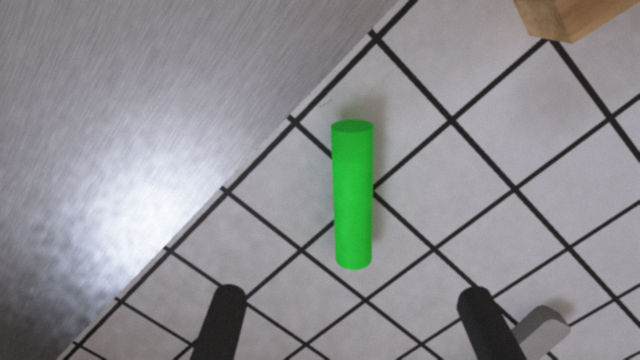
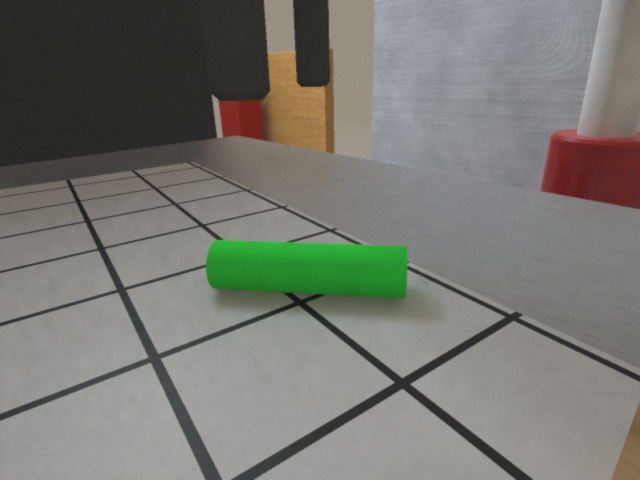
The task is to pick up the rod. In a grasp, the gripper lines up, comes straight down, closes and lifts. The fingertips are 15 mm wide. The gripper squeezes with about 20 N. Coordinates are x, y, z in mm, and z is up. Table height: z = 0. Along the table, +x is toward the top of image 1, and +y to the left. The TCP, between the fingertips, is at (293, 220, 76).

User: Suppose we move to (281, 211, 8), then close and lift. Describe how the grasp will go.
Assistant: It's held firmly, and lifts cleanly.

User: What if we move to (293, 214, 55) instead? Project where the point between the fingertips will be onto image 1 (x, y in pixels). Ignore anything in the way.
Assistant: (363, 260)
